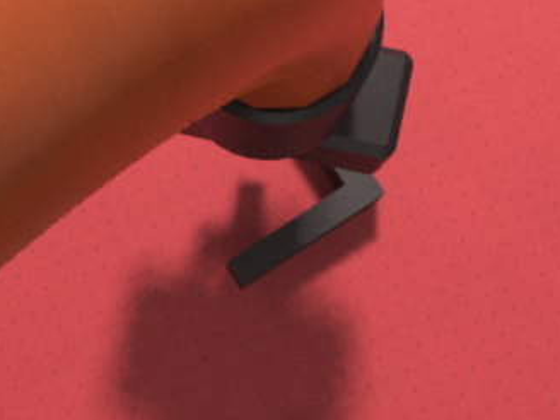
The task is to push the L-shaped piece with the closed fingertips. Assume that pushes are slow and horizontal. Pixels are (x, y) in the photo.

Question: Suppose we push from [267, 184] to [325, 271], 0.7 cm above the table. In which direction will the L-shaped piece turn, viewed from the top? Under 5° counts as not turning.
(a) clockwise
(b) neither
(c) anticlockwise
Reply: c
